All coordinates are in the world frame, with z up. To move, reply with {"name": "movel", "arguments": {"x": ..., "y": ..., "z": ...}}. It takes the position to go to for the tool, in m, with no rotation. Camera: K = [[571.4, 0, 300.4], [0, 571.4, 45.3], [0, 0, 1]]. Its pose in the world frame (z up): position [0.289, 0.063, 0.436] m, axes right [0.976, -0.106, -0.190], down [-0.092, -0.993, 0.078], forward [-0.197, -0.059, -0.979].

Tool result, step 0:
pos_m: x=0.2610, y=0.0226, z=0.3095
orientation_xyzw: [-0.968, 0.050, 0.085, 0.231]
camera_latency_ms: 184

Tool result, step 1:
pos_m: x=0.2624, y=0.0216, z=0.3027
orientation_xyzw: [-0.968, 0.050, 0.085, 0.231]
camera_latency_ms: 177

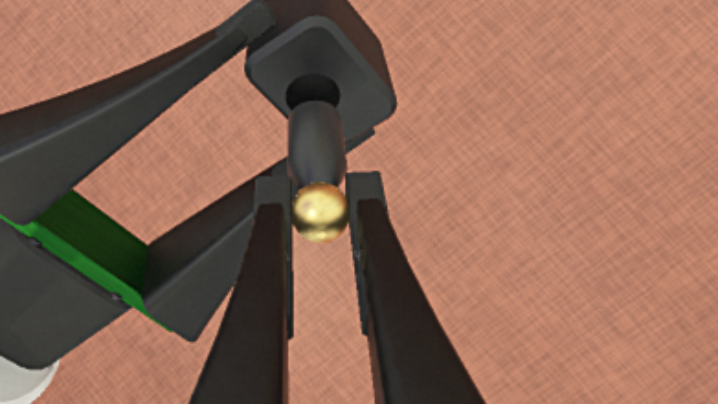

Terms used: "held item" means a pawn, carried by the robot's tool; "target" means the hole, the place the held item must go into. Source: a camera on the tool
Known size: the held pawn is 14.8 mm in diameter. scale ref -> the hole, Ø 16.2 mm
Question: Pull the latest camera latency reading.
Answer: 177 ms
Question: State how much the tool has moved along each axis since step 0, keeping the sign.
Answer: x=0.0014, y=-0.0010, z=-0.0068
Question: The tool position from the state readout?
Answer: x=0.2624, y=0.0216, z=0.3027
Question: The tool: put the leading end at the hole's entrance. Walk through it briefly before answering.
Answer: Now at x=0.2624, y=0.0216, z=0.3027
Move by x=-0.0016, y=0.0053, z=-0.0102
x: 0.2624 - 0.0016 = 0.2608
y: 0.0216 + 0.0053 = 0.0269
z: 0.3027 - 0.0102 = 0.2925
Answer: {"name": "movel", "arguments": {"x": 0.2608, "y": 0.0269, "z": 0.2925}}
